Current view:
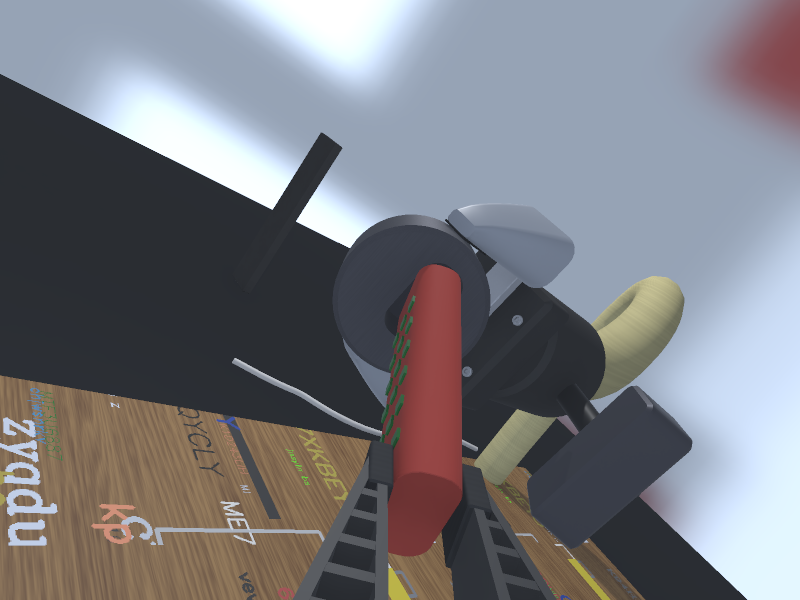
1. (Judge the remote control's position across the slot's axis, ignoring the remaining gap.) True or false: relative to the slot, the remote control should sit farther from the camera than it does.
True
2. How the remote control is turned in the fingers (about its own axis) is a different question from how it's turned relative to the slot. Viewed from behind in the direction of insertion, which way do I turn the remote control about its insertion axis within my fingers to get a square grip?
Anticlockwise
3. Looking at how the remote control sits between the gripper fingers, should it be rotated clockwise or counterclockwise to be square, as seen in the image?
Counterclockwise
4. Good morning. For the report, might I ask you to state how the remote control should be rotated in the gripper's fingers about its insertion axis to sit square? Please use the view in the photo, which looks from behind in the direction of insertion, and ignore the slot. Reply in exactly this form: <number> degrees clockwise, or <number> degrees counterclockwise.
3 degrees counterclockwise
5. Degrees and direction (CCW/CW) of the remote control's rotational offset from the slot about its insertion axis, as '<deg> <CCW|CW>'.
21 CCW
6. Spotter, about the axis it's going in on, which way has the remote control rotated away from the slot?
Counterclockwise
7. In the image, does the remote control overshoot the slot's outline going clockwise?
No.
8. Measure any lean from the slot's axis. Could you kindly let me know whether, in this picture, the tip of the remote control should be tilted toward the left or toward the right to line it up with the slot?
The tip should be tilted toward the left.
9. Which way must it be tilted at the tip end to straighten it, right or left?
left
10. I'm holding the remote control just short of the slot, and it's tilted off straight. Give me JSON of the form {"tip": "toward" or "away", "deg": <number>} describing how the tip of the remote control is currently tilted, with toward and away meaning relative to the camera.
{"tip": "toward", "deg": 17}
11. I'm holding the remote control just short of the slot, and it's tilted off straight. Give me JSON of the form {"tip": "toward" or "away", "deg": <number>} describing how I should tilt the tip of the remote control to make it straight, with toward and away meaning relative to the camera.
{"tip": "away", "deg": 17}
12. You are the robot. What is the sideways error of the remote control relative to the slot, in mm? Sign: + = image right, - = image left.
+2.1 mm
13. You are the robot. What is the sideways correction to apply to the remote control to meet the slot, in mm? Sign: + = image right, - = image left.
-2.1 mm
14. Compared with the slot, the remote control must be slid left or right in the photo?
Left
